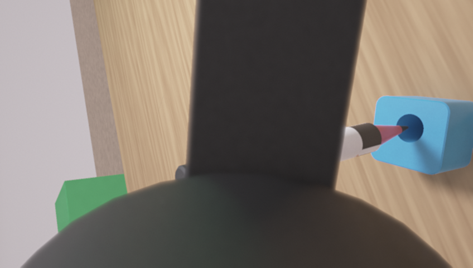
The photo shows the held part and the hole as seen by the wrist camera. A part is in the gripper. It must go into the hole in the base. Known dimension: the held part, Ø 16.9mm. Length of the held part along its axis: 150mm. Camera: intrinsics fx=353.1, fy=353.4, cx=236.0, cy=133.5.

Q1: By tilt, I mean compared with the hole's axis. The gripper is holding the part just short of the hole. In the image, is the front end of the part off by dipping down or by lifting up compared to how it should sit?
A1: up

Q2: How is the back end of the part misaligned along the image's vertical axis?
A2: Tilted down

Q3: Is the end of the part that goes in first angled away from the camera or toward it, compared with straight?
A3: toward
